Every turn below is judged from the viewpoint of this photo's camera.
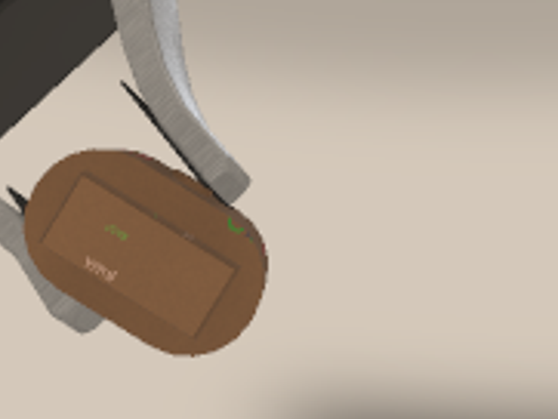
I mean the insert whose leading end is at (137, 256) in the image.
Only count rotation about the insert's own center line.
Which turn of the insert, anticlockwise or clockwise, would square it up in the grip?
clockwise
